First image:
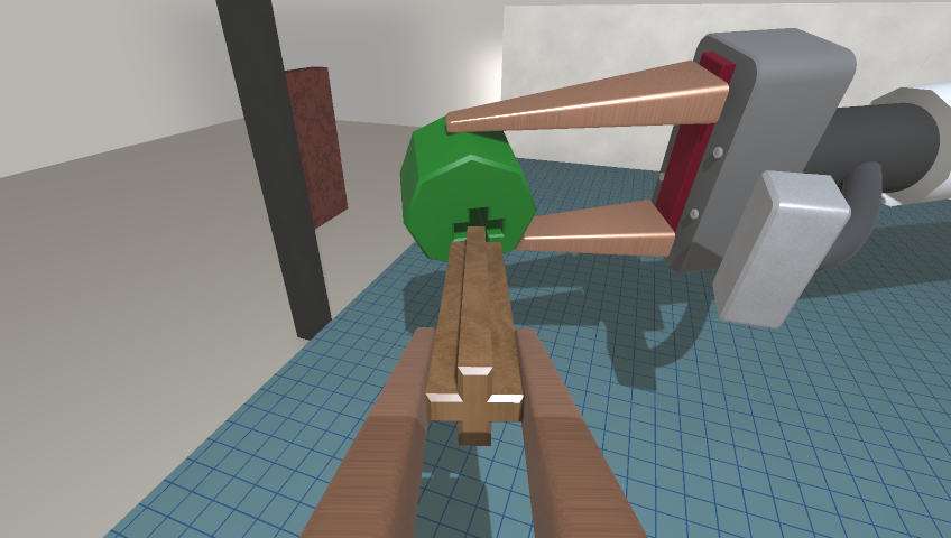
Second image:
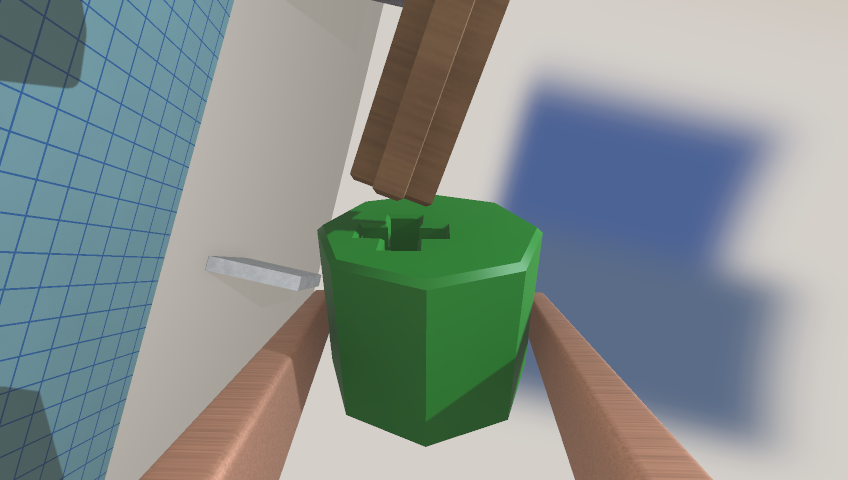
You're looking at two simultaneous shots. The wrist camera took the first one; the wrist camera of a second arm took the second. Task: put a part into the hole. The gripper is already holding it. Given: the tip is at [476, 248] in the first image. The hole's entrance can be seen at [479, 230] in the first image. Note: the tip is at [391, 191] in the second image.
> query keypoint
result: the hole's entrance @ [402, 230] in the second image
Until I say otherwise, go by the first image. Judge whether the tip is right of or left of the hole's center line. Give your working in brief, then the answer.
Tip at [476, 248], hole at [479, 230]
Gap along the axis ≈ 9.6 mm
Pushed straight in, it lands at [472, 235]
Its miss has a component of 7.5 px left
Scale that way ≈ 2.17 px/mm
Offset = 7.5 / 2.17 = 3.5 mm
=> left

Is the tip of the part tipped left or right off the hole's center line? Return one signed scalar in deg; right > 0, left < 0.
5

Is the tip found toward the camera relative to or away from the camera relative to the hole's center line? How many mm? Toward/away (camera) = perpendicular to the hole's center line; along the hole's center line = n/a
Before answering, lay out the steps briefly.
The first image: tip at [476, 248], hole at [479, 230]
The second image: tip at [391, 191], hole at [402, 230]
Let g be the gap along the axis, d the offset away from the first image's camera, and s the offset to the right in the first image
s ≈ -3.5 mm
In the first image it looks 7.7 mm out along the axis: 0.62 g + 0.79 d + 0.01 s = 7.7
In the second image it looks 10.1 mm out along the axis: 0.92 g - 0.05 d - 0.38 s = 10.1
Solving: g = 9.7 mm, d = 2.2 mm
=> 2.2 mm away

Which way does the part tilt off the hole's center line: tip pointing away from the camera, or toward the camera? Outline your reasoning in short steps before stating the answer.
Tip at [476, 248]
50 mm back along its center line: [475, 297]
If it were straight, that would be at [498, 335]
The difference has a component of 34.3 px toward the camera
At about 1.87 px/mm, that's 34.3 / 1.87 = 18.3 mm
Its back end leans asin(18.3 / 50) = 21° that way, so its tip points away from the camera
=> away
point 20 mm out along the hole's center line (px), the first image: [486, 258]
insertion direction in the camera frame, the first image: [-0.15, -0.66, 0.73]
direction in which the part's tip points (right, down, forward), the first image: [0.02, -0.38, 0.93]
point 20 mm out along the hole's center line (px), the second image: [400, 154]
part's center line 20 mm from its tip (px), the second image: [417, 116]
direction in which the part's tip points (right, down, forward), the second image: [-0.34, 0.90, 0.25]
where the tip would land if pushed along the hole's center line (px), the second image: [392, 226]
